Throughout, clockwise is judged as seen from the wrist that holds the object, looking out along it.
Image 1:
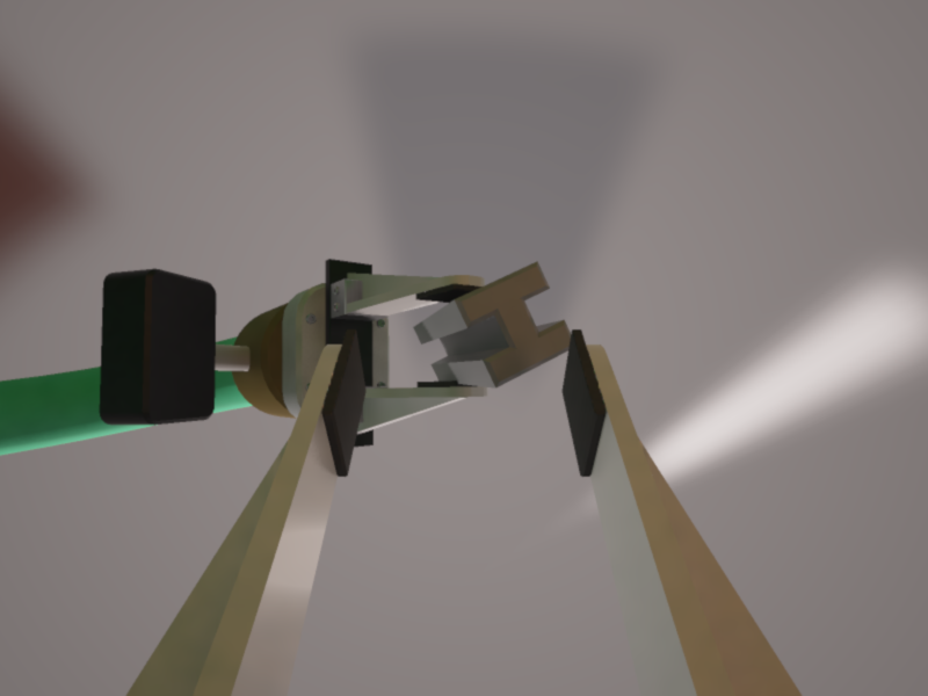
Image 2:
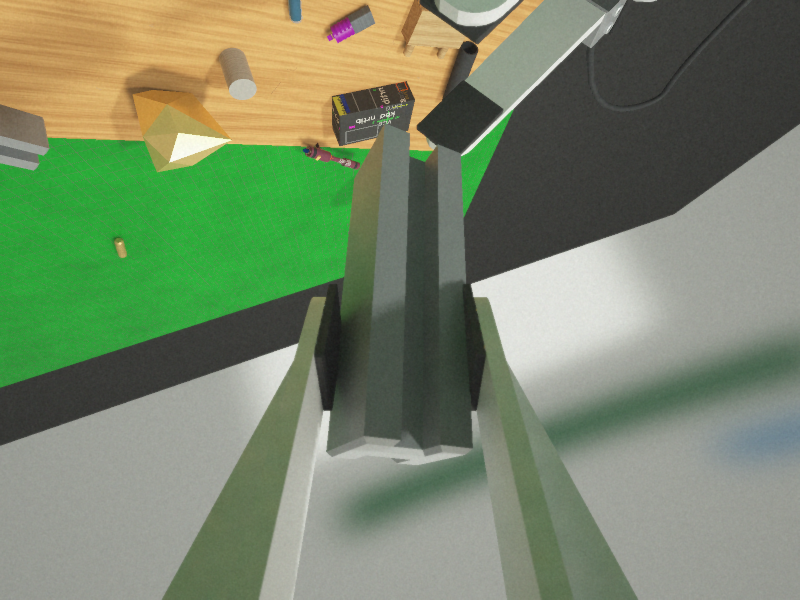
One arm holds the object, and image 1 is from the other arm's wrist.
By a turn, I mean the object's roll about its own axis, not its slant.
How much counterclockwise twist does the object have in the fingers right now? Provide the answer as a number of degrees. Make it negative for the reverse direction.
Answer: -25
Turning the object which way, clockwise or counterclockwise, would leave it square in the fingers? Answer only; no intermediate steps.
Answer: Counterclockwise
